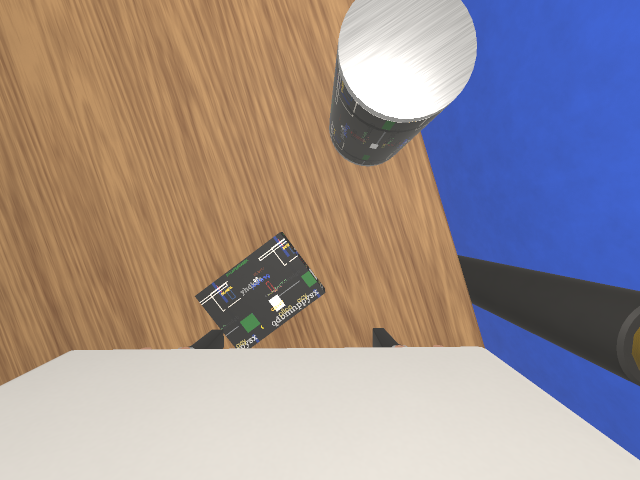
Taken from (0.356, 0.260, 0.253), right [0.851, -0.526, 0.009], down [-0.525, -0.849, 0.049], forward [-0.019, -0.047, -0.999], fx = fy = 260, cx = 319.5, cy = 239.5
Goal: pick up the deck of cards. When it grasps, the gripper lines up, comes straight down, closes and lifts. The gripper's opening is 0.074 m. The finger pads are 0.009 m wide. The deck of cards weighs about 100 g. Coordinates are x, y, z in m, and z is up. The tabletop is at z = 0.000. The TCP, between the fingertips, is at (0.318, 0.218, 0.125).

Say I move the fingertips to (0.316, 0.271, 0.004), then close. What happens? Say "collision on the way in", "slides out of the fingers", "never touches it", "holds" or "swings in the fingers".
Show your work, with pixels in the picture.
Open fingertips: (237, 239) and (315, 238)
Their height above the table: 0.004 m
Way in: clear.
The fingers overlap it by 0.015 m from their tips.
They meet a corner or a slope.
That's too steep for friction to hold.
Answer: slides out of the fingers

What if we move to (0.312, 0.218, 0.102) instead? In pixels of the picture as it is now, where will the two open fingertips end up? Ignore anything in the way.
(228, 327) and (354, 326)

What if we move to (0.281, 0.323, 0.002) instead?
(177, 212) and (255, 212)

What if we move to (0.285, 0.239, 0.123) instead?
(146, 335) and (293, 334)

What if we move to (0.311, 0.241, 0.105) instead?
(203, 296) and (333, 295)
